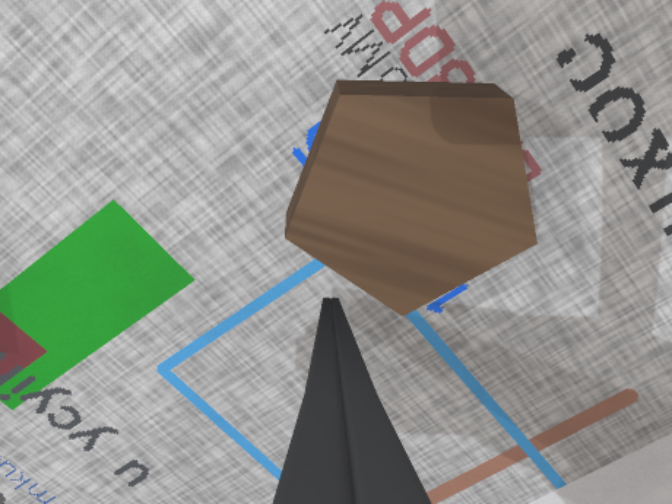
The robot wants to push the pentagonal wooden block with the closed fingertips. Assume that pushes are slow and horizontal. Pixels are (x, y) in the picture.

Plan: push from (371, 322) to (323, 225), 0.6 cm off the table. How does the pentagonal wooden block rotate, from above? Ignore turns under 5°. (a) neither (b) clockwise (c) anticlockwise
b
